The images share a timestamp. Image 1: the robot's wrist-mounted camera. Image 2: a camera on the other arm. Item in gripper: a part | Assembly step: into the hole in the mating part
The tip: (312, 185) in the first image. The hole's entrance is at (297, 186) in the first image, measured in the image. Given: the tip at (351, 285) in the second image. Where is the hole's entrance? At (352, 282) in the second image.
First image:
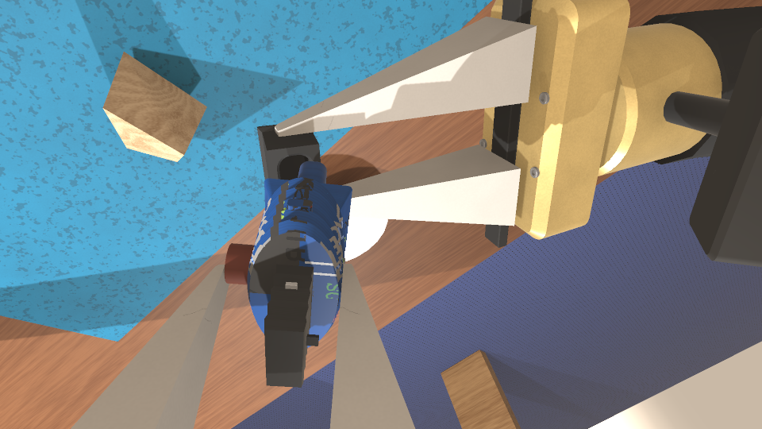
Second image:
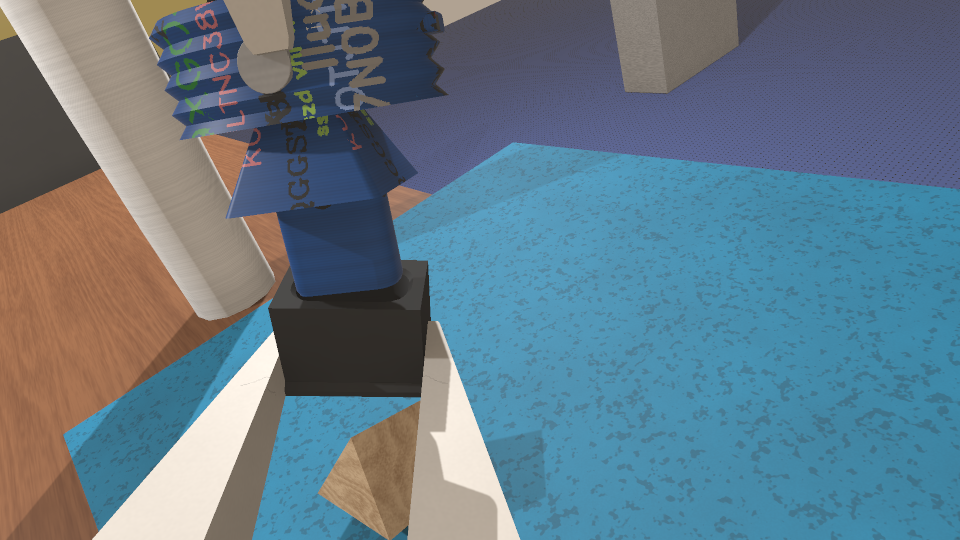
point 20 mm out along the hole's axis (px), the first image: (306, 211)
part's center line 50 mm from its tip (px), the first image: (295, 288)
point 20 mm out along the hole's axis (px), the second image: (341, 197)
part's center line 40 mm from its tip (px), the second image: (302, 79)
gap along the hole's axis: 2.9 mm
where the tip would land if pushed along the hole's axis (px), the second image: (352, 297)
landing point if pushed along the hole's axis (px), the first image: (311, 181)

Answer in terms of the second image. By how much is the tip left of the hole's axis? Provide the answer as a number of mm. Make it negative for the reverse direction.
0.4

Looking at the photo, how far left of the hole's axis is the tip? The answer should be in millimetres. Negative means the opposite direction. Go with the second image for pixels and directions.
0.4

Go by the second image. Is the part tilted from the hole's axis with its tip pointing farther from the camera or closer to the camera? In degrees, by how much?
closer, 18.3°

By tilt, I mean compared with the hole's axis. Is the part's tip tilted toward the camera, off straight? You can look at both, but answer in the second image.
Yes.

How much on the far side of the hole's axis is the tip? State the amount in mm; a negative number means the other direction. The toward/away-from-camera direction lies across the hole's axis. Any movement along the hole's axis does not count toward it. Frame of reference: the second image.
-5.2

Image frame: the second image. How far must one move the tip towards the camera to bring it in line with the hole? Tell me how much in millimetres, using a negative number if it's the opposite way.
-5.2

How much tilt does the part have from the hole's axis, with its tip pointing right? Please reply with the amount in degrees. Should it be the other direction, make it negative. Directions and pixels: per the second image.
5.3

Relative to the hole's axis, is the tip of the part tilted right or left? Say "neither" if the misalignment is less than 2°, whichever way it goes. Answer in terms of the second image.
right

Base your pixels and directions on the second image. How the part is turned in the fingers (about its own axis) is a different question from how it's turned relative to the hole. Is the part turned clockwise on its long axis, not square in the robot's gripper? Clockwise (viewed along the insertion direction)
yes

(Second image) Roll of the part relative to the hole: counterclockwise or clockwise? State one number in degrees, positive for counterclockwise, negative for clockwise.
-6.9

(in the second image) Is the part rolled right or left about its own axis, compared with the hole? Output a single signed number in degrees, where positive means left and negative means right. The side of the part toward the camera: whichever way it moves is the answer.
6.9
